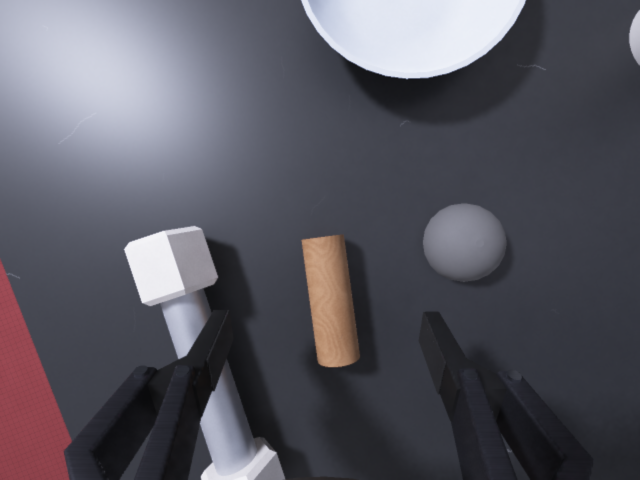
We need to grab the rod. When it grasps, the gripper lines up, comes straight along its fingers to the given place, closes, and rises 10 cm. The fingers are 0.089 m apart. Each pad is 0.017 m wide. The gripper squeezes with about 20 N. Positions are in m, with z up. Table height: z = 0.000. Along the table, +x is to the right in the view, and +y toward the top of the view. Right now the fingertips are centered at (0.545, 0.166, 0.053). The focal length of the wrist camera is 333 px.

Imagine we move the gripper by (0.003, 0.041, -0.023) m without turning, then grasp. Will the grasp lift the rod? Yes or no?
No

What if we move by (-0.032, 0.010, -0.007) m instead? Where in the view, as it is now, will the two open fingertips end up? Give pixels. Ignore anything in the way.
(171, 300) and (352, 301)

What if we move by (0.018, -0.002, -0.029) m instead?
(277, 313) and (437, 315)
